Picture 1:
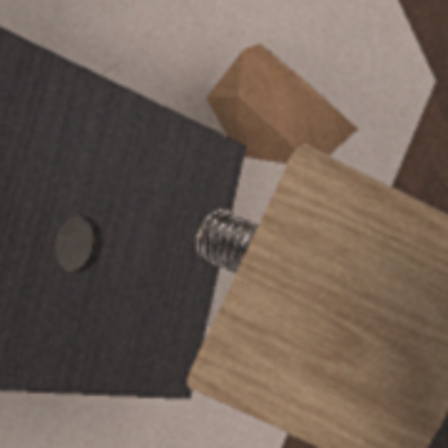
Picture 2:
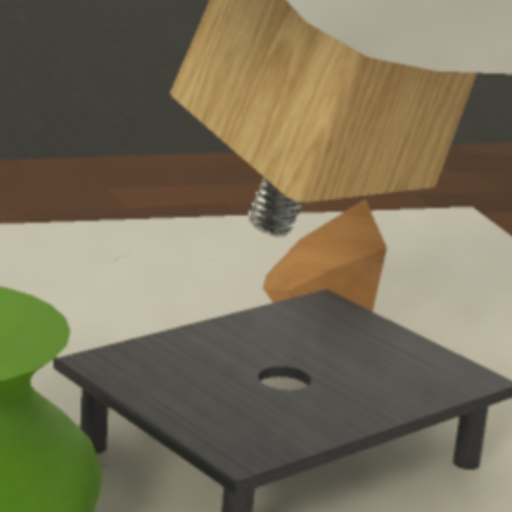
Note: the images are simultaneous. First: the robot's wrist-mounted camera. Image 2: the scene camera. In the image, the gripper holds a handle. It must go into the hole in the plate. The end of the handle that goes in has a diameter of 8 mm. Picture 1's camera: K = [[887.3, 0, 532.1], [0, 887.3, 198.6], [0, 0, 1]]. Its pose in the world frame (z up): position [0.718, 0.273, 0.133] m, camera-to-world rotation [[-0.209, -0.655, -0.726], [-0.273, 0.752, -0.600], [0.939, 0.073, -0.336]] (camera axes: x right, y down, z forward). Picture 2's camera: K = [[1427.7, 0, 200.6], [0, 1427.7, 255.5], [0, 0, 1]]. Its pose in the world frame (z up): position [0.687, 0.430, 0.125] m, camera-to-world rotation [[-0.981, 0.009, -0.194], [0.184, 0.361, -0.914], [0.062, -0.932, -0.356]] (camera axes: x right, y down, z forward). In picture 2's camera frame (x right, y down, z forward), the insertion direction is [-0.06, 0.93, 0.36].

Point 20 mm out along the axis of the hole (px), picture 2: (294, 271)
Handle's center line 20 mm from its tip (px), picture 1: (323, 286)
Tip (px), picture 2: (269, 224)

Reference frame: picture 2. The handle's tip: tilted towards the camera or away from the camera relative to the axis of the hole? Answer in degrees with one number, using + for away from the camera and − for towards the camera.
+8

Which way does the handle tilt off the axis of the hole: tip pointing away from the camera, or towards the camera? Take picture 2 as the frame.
Away
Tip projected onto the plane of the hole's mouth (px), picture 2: (256, 374)
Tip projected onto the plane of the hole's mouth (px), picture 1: (69, 217)

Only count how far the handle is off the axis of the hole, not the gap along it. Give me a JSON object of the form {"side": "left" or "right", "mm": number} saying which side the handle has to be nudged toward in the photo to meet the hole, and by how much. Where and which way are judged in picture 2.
{"side": "right", "mm": 5}

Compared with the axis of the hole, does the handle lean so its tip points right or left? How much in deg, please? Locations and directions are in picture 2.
15° left

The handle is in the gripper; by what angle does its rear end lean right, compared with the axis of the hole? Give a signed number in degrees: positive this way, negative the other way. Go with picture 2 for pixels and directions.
+15
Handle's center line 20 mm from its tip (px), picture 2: (310, 121)
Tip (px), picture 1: (213, 233)
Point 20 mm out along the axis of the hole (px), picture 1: (179, 255)
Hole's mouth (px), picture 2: (284, 378)
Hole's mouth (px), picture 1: (79, 244)
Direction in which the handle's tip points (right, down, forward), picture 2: [-0.31, 0.82, 0.49]
